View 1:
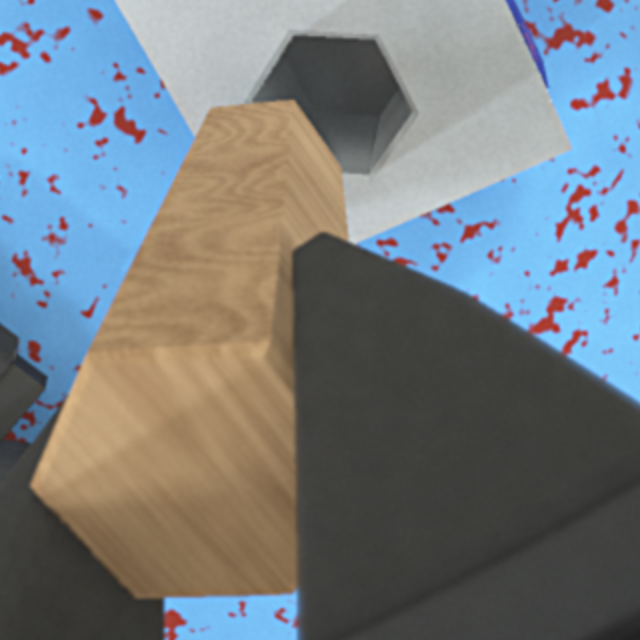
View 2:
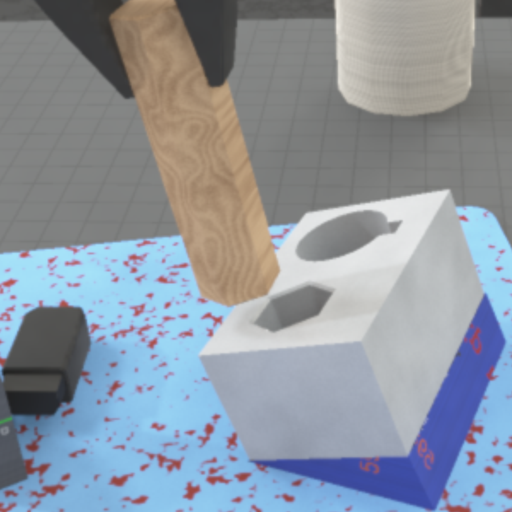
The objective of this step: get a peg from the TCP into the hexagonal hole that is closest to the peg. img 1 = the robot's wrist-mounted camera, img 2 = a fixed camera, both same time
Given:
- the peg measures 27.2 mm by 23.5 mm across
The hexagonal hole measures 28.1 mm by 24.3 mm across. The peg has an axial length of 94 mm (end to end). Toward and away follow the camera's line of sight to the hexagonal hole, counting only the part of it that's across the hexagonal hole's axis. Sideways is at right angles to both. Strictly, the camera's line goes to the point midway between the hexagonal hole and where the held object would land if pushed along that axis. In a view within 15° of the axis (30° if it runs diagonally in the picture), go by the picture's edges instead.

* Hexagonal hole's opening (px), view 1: [331, 107]
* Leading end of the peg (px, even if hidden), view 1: [259, 171]
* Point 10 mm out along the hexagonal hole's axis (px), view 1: [325, 123]
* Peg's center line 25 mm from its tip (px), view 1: [250, 217]
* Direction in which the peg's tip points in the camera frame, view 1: [0.11, -0.36, 0.93]
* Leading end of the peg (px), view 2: [241, 286]
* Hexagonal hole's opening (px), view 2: [292, 305]
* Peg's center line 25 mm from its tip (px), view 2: [221, 218]
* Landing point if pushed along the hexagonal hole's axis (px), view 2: [254, 313]
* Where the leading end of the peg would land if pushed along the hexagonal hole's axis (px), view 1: [269, 151]
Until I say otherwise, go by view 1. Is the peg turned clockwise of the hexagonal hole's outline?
No.
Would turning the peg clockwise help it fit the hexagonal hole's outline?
Yes.
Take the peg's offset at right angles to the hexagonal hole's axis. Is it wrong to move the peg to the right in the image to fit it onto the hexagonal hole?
No
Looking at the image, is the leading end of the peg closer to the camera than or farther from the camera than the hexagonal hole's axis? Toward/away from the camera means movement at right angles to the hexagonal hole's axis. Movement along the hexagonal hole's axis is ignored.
Farther
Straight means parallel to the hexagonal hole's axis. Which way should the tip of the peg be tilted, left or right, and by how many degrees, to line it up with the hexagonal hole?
Right, 4 degrees
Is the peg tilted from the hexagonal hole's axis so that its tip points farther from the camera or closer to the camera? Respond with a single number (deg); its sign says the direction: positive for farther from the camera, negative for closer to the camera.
+7
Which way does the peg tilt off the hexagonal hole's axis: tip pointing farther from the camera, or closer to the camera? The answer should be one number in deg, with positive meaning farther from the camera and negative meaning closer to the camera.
+7
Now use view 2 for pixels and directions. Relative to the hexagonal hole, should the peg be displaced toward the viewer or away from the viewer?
Toward the viewer
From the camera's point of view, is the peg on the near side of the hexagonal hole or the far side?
The far side.
